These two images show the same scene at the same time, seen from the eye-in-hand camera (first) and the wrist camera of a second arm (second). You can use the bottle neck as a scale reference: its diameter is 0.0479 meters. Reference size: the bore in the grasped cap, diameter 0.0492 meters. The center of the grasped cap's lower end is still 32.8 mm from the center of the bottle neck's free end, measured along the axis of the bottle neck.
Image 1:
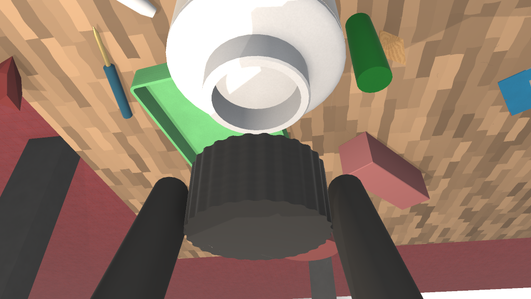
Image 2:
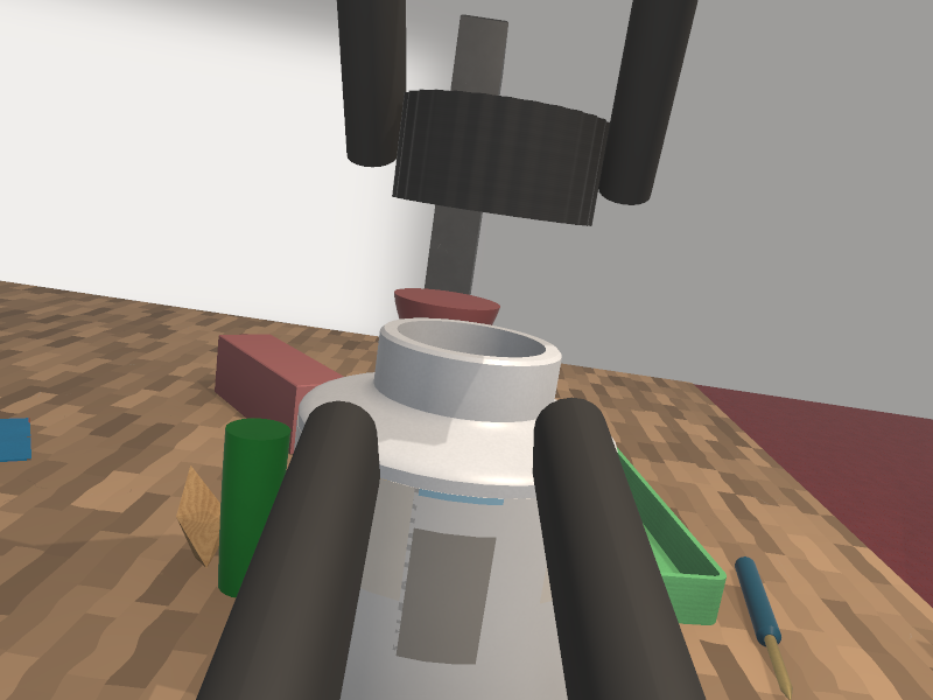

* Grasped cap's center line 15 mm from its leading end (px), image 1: (258, 208)
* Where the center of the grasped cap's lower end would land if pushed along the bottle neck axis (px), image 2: (473, 332)
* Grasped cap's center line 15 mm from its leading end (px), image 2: (500, 152)
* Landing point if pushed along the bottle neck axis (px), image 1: (258, 114)
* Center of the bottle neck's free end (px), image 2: (471, 337)
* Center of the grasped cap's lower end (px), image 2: (491, 211)
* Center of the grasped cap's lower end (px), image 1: (258, 174)
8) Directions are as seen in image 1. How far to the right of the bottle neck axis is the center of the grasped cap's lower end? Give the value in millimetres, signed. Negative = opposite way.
+1
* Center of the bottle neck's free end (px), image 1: (256, 101)
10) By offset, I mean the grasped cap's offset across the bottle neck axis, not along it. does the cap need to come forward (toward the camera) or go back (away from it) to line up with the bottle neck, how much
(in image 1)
forward, 8 mm
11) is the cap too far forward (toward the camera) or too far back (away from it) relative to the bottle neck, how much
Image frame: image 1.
too far back, 8 mm
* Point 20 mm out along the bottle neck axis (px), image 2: (483, 261)
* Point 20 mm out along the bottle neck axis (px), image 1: (256, 137)
